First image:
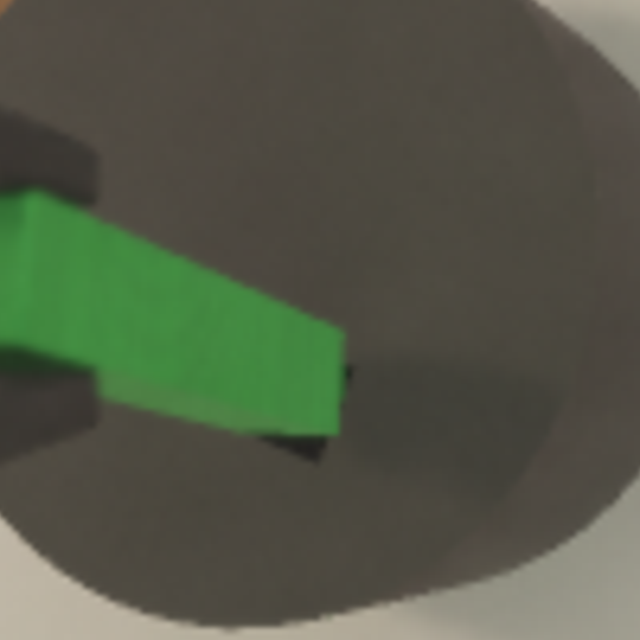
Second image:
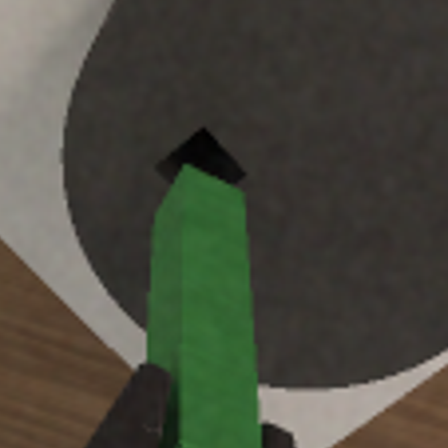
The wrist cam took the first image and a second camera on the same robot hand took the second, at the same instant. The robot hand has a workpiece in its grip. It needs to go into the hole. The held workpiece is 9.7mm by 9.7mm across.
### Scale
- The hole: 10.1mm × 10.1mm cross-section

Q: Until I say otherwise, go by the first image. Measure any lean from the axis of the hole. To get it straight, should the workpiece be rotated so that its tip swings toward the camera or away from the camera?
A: Toward the camera

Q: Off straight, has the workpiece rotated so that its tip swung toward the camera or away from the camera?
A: Away from the camera

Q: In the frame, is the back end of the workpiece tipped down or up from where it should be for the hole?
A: up

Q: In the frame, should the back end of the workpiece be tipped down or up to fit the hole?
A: down

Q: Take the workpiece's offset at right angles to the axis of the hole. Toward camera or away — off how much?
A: 2 mm toward the camera.

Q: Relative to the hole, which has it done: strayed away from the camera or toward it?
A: toward

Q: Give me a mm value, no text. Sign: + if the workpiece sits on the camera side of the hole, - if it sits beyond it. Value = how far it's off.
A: 2

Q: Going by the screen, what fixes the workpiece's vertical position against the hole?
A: Bring it lower

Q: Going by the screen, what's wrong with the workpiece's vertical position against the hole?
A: It's high

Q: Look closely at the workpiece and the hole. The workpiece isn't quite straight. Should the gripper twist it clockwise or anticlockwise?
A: clockwise
